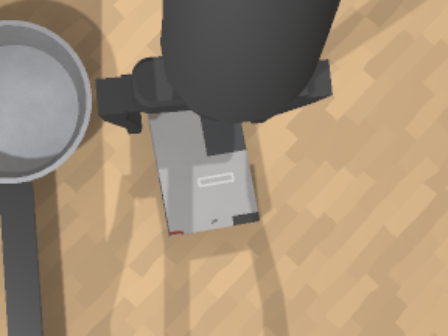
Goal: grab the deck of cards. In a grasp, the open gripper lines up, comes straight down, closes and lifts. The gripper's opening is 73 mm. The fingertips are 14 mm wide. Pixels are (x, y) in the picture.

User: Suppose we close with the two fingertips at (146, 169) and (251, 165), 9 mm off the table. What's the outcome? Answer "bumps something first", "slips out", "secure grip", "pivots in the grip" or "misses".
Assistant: secure grip
